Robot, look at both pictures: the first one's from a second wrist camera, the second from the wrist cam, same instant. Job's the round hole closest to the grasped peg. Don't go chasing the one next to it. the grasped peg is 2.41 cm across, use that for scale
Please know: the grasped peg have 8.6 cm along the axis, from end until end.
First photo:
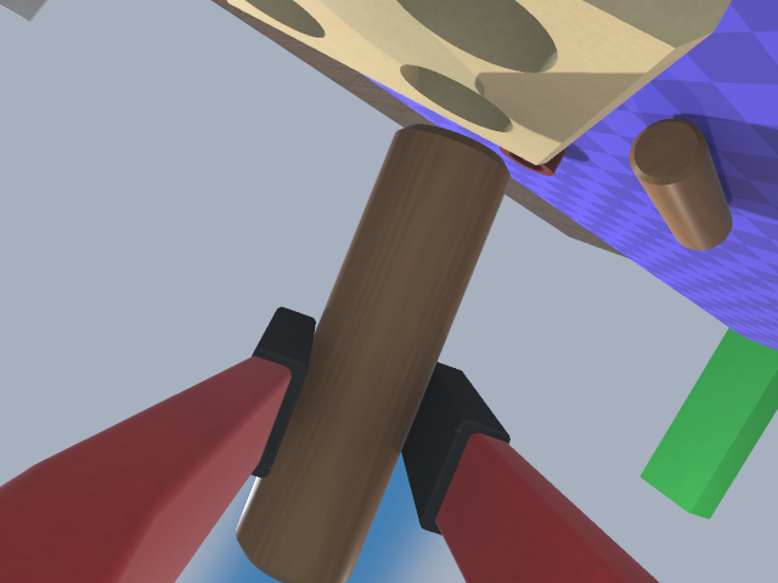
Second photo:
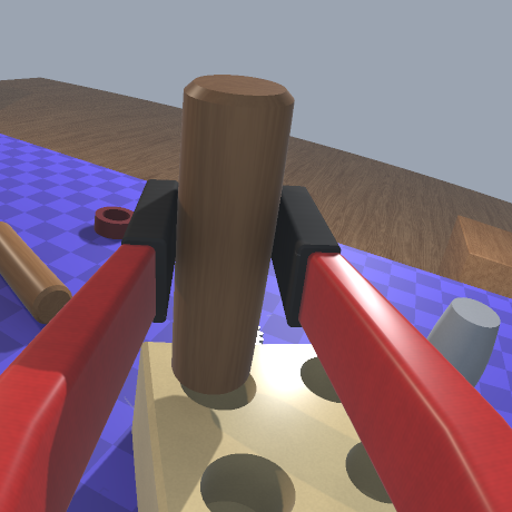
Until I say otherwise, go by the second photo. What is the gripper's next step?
Tilt the grasped peg's back end 4.4° right and 7.0° farther from the camera, pivoting on its tip. Move the grasped peg 0.34 cm right and 0.44 cm farther from the camera. Then guide it straight in.
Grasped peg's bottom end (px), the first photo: (456, 147)
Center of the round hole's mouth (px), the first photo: (456, 99)
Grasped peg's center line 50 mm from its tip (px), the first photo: (360, 386)
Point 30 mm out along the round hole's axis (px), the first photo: (385, 233)
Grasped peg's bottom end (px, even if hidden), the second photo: (210, 369)
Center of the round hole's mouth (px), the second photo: (218, 382)
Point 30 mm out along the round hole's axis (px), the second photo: (236, 308)
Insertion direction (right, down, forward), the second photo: [-0.17, 0.92, 0.34]
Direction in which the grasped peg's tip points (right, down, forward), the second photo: [-0.07, 0.89, 0.45]
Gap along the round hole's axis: 0.87 cm
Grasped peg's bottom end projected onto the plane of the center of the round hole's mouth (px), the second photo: (206, 388)
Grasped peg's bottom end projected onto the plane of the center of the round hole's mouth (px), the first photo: (477, 107)
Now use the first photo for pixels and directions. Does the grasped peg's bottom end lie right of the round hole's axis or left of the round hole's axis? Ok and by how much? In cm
Right, 0.44 cm
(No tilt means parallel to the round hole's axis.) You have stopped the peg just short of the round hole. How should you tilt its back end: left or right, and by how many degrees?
Left, 6.2°
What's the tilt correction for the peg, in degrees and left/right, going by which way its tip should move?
6.2° right
